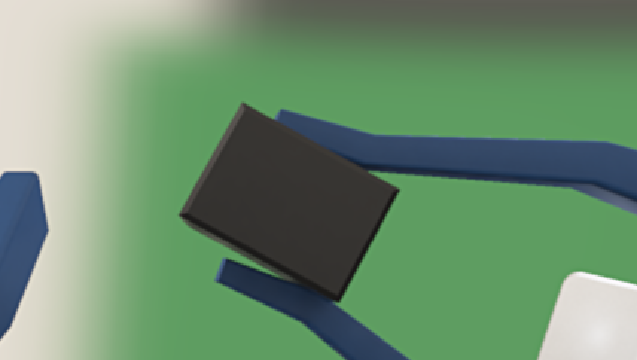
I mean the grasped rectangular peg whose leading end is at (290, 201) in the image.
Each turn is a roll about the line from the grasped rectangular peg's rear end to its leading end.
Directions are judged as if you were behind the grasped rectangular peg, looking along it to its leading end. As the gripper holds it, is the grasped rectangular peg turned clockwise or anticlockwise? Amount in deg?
Anticlockwise, 8.7°
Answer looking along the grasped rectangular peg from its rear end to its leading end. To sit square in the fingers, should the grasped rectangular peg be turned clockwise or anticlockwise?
Clockwise
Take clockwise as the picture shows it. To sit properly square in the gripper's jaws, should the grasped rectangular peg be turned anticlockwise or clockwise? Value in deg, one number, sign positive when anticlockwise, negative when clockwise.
8.7
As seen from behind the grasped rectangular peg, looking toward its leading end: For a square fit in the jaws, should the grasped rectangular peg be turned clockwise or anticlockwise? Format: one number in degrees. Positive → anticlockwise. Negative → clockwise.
-8.7
